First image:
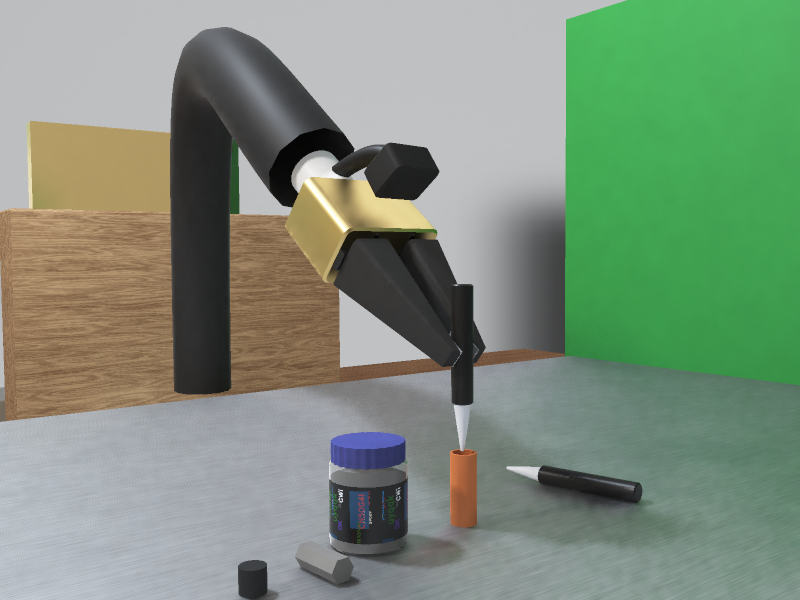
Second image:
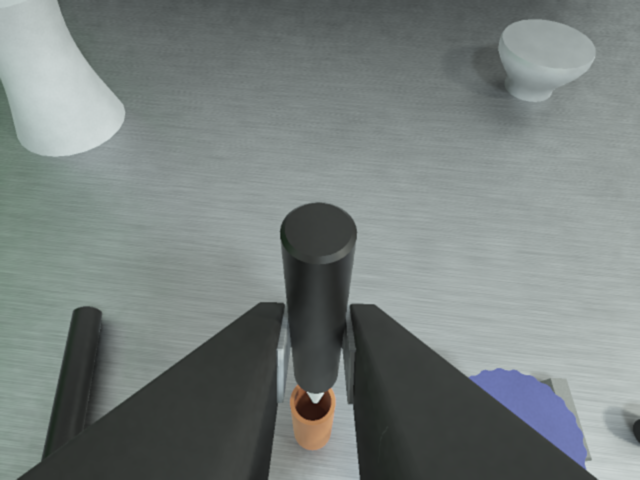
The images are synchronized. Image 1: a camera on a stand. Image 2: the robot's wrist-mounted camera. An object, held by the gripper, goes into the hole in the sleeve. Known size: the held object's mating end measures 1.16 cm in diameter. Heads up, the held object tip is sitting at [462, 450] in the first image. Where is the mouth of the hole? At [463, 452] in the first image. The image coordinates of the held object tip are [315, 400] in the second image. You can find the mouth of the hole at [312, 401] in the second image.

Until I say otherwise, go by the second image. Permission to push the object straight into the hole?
Yes. It's lined up and straight, so guide it straight in.
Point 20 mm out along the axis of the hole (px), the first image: [463, 422]
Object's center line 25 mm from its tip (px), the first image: [462, 413]
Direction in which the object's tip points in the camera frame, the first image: [0.01, 1.00, 0.05]
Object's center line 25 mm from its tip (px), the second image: [315, 378]
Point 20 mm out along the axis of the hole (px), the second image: [312, 384]
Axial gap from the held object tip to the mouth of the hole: 1.2 mm
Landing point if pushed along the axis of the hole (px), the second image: [315, 401]
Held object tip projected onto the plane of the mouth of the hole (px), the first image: [462, 452]
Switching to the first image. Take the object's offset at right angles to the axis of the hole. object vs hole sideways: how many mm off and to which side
0.6 mm, left
